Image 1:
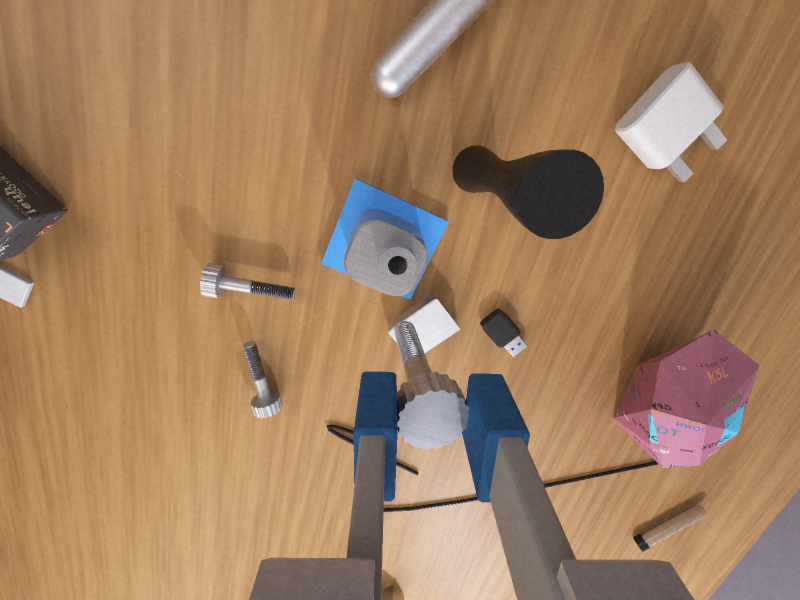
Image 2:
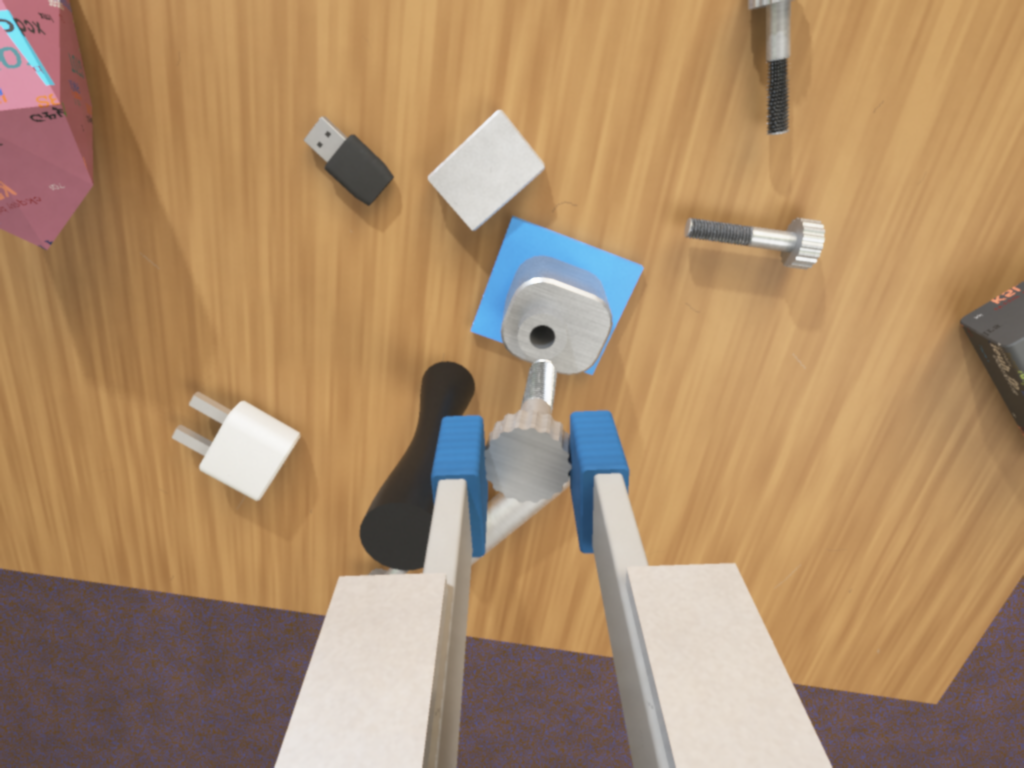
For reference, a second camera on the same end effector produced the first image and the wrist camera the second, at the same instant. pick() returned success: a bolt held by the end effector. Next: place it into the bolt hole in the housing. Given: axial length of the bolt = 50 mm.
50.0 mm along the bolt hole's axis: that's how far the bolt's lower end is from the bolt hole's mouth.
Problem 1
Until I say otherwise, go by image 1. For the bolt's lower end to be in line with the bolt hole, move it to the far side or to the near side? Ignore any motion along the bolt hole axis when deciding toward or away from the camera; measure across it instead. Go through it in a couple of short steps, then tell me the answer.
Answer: Image 1: leading end at (404, 329), bolt hole at (397, 265)
Image 2: leading end at (543, 371), bolt hole at (542, 337)
Let g be the gap along the axis, d the offset away from image 1's camera, and s the offset to the right in image 1
s ≈ -2.0 mm
In image 1 it looks 23.9 mm out along the axis: 0.31 g + 0.95 d + 0.02 s = 23.9
In image 2 it looks 9.8 mm out along the axis: 0.37 g - 0.91 d + 0.19 s = 9.8
Solving: g = 49.6 mm, d = 9.0 mm
So: Near side

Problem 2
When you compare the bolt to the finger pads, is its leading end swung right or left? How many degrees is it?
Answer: 7° left

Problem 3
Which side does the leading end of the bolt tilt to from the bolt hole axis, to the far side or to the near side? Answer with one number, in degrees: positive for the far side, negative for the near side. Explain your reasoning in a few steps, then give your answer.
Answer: If it were straight, the bolt would be seen about 28° from end-on
It's seen about 29° from end-on
Its rear end leans 29 - 28 = 1° to the far side, so its leading end points to the near side
So: -1

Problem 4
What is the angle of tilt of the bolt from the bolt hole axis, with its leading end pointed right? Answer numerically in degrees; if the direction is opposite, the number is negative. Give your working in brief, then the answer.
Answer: Leading end at (404, 329)
30 mm back along its center line: (419, 376)
If it were straight, that would be at (412, 375)
The difference has a component of 7.3 px right
At about 3.32 px/mm, that's 7.3 / 3.32 = 2.2 mm
Its rear end leans asin(2.2 / 30) = 4° that way, so its leading end points left
So: -4
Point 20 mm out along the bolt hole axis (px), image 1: (400, 279)
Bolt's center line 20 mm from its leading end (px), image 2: (537, 403)
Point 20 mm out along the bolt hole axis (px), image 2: (542, 359)
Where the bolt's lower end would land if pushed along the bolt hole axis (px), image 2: (542, 313)
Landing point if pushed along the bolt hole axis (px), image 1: (396, 283)
